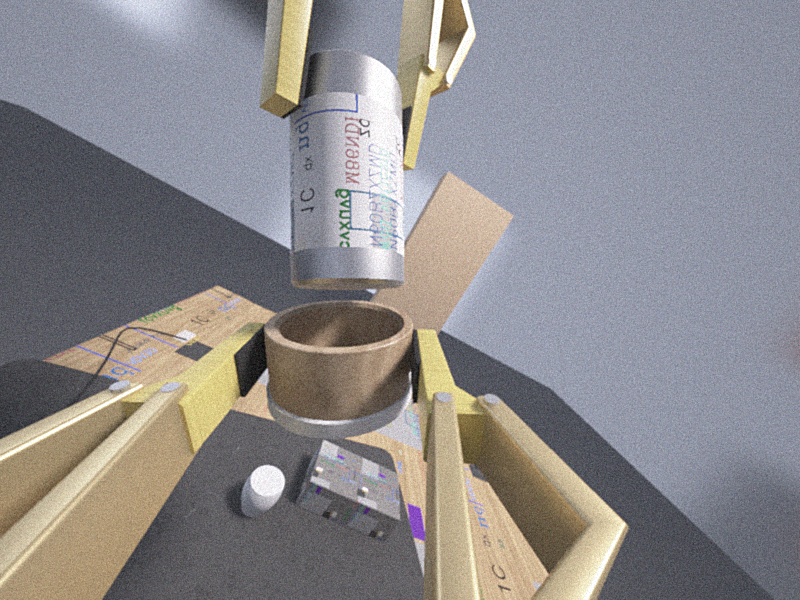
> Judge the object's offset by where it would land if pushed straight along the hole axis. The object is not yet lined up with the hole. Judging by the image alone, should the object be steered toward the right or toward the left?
Toward the left
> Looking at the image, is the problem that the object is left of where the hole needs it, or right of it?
It's right of it.
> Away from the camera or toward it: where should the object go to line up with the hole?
Toward it
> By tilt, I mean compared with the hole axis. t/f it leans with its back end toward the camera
false
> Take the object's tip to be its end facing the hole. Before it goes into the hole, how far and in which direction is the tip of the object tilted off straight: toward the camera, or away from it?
18° toward the camera
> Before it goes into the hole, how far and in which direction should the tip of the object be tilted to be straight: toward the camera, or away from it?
18° away from the camera
